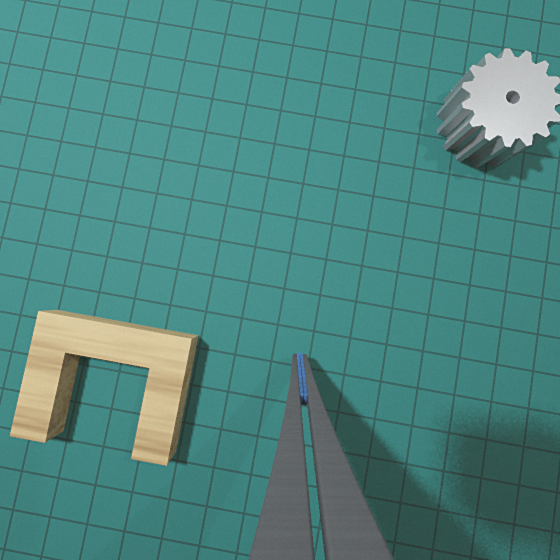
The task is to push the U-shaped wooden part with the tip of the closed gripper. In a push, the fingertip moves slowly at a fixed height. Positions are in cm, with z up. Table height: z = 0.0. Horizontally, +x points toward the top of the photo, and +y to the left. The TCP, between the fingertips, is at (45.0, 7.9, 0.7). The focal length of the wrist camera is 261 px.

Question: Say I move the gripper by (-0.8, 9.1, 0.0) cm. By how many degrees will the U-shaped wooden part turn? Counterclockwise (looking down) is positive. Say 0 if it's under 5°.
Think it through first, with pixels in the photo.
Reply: The push goes from (299, 357) to (121, 372).
In the photo, it goes mostly left.
The center of mass is at (111, 372).
The push's line passes through the center of mass.
Pushing left, through the center of mass, slides it with almost no turn.
Answer: 0

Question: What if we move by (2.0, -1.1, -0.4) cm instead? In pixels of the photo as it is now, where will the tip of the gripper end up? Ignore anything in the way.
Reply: (319, 317)

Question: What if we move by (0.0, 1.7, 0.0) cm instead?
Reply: (265, 357)
